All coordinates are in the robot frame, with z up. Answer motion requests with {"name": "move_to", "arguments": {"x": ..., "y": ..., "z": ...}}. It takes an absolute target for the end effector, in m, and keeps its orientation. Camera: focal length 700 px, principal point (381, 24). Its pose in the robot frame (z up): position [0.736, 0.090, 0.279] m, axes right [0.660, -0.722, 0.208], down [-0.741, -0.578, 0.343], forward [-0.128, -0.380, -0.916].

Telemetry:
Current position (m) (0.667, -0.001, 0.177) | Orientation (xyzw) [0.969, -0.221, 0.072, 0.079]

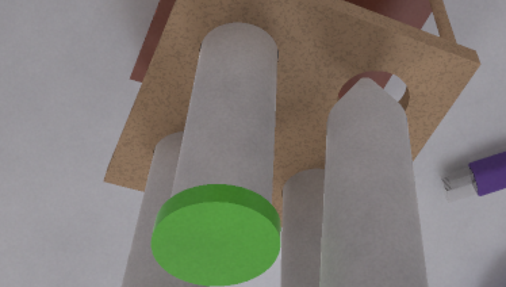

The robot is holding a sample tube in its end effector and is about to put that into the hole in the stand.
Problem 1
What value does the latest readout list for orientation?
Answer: [0.969, -0.221, 0.072, 0.079]

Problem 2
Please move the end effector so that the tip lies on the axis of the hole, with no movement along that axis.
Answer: {"name": "move_to", "arguments": {"x": 0.663, "y": -0.009, "z": 0.175}}
